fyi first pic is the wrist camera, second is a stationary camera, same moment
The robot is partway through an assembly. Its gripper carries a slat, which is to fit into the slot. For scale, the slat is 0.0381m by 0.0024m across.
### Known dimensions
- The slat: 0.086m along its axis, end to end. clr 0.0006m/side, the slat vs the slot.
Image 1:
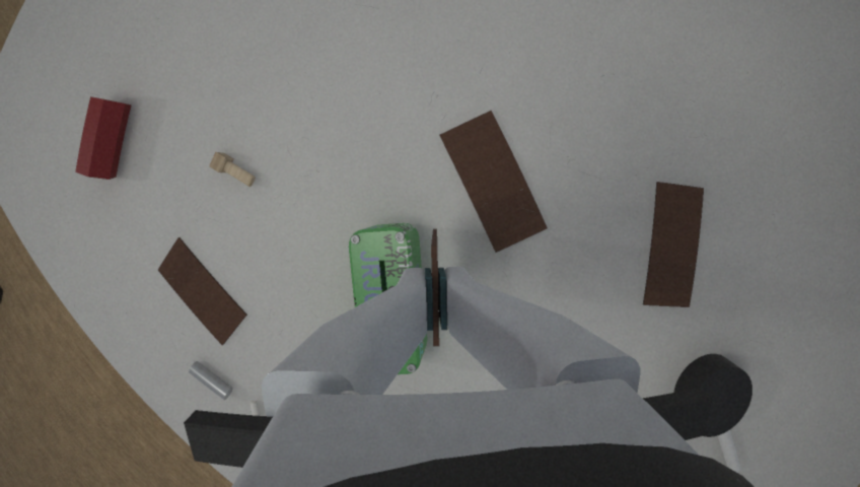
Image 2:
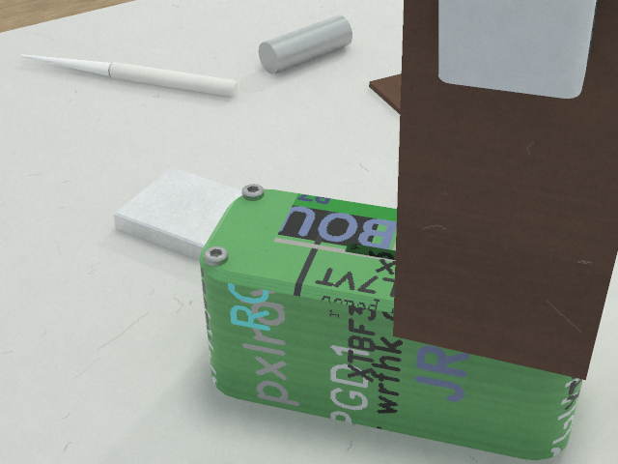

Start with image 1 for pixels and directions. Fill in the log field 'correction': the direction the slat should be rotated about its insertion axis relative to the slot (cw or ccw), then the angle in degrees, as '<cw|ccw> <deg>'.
ccw 3

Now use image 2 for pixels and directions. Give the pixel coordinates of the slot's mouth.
(428, 261)

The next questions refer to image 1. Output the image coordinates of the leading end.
(435, 262)

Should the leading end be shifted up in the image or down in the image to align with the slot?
down

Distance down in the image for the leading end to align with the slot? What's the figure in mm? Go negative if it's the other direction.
20

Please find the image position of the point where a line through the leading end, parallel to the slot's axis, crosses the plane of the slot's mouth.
(436, 261)

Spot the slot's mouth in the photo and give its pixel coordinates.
(384, 293)

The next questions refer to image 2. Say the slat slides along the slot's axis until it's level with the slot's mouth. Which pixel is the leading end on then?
(485, 372)

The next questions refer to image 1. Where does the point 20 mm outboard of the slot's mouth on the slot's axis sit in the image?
(377, 301)

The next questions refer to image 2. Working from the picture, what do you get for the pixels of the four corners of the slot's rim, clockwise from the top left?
(348, 242), (515, 270), (513, 280), (344, 251)

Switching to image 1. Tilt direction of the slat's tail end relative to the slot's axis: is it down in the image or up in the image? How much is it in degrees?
0°

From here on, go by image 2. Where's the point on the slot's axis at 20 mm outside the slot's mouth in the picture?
(434, 189)

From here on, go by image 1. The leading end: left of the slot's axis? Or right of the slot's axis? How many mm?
31 mm right

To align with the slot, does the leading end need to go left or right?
left

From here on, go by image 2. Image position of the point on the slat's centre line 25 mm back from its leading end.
(500, 263)

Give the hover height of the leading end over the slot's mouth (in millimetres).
5

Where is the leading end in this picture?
(487, 353)

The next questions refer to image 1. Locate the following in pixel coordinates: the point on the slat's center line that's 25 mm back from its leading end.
(435, 269)

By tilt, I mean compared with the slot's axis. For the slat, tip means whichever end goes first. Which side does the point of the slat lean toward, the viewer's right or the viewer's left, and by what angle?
The viewer's left, 5°

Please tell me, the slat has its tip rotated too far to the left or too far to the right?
Too far to the left.
